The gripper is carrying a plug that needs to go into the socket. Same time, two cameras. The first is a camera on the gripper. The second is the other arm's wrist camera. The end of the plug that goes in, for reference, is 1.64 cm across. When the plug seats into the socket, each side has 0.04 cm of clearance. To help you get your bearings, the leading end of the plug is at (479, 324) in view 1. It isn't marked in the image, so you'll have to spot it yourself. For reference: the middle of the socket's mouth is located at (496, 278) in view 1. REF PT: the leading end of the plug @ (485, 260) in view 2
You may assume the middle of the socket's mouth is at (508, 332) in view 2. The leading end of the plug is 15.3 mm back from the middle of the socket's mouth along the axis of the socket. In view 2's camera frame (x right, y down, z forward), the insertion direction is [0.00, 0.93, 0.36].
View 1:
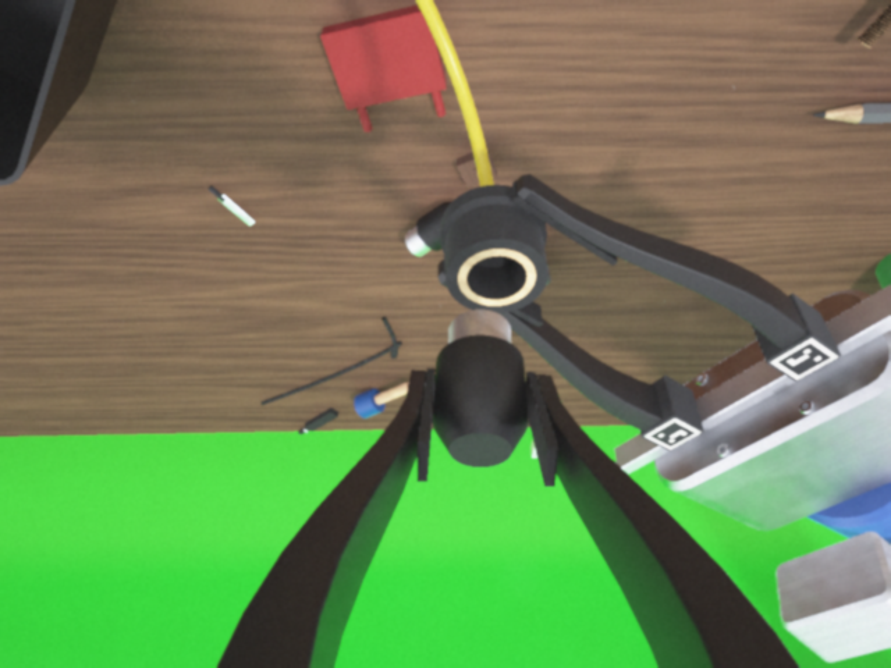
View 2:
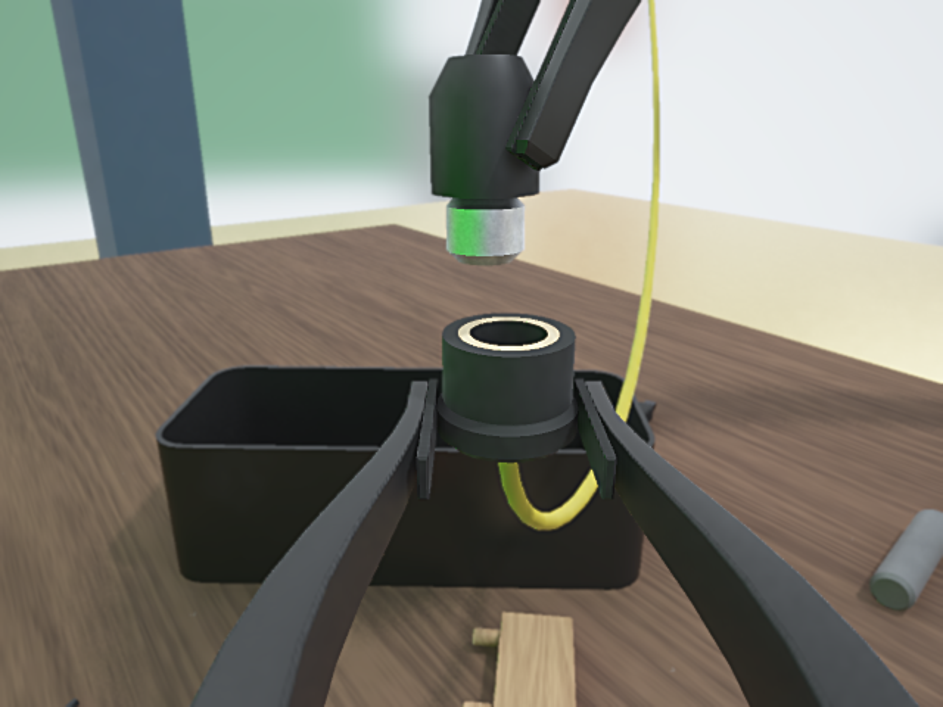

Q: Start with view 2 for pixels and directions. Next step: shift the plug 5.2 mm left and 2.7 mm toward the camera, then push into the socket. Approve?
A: No. That move goes the wrong way. Swing the plug's tail end 2° toward the camera, pivoting on its tip. Shift the plug 5.2 mm right and 2.7 mm toward the camera. Then slide it straight in.
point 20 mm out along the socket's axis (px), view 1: (501, 331)
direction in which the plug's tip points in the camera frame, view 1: [0.03, -0.74, 0.68]
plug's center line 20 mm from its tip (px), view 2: (485, 162)
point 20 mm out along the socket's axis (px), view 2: (510, 241)
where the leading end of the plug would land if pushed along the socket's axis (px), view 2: (484, 328)
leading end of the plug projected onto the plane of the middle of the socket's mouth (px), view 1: (477, 284)
